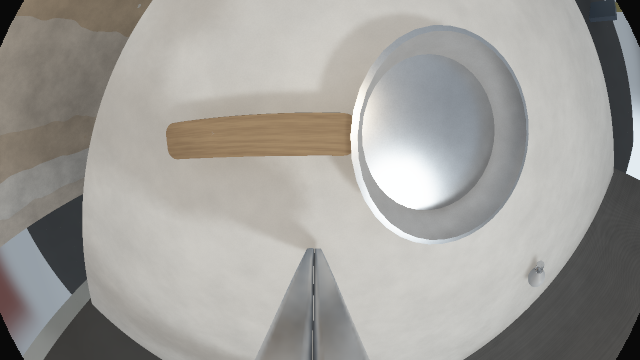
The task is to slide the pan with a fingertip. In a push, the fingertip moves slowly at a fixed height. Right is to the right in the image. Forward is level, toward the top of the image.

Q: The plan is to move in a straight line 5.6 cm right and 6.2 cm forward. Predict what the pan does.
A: It slides along with almost no turn.

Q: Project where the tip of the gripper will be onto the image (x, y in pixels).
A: [396, 174]
